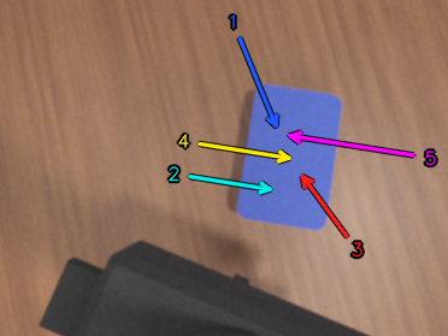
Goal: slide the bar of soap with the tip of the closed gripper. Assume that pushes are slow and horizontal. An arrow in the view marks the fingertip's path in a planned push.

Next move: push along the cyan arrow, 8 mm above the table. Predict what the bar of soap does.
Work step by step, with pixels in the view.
The push goes from [190, 176] to [270, 189].
In the view, it goes mostly right.
The center of mass is at [288, 157].
The push's line passes below the center of mass.
Pushing right, below the center of mass, turns it counterclockwise.
Answer: It slides, and turns counterclockwise by about 20° (seen from above).
